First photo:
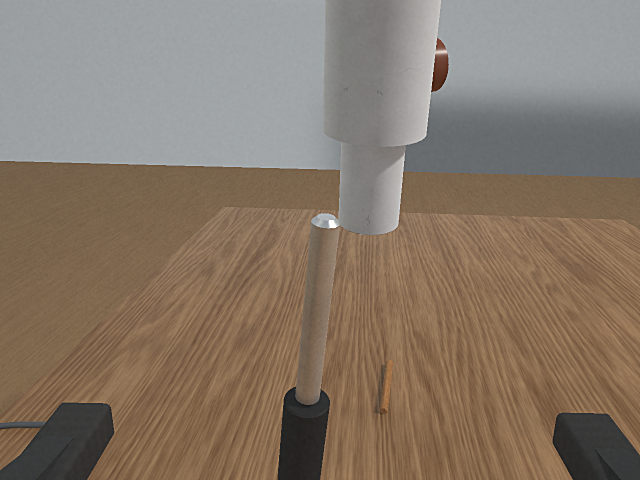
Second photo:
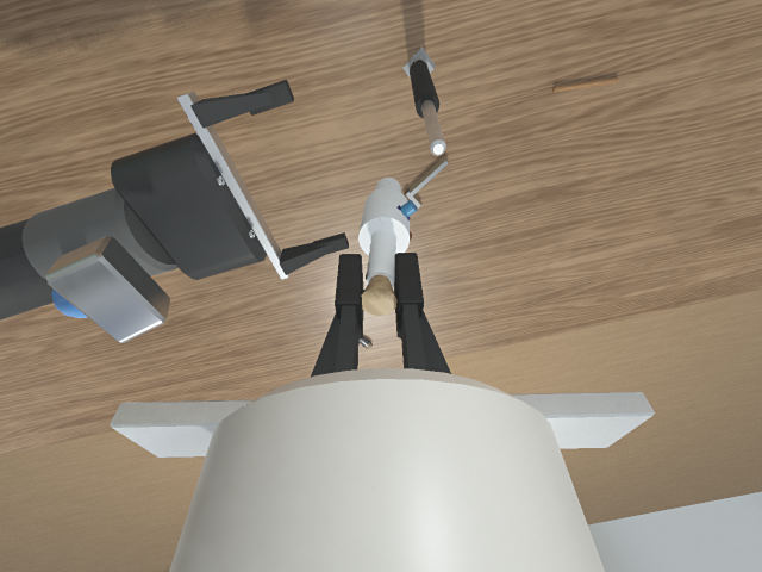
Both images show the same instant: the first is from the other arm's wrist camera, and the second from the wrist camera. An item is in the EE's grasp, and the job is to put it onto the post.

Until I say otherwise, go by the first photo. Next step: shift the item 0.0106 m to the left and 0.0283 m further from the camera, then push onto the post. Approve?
Not yet. Tilt the item's back end 4° to the right, pivoting on its leading end. Then make that move, and push it straight on.
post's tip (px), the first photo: (326, 216)
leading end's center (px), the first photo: (368, 222)
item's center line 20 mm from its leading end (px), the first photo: (373, 136)
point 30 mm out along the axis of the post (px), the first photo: (337, 111)
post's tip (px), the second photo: (438, 149)
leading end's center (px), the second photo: (388, 189)
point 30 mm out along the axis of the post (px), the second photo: (445, 176)
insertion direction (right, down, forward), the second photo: [0.02, -0.72, 0.69]
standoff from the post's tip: 0.0124 m
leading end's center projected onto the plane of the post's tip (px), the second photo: (388, 178)
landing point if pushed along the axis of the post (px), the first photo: (361, 270)
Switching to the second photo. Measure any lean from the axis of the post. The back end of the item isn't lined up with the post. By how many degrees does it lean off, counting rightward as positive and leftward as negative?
-2°
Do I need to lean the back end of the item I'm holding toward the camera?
No.
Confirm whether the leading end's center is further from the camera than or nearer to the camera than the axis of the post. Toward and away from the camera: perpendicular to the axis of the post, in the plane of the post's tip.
further
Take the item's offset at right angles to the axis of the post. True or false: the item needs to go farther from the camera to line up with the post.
False
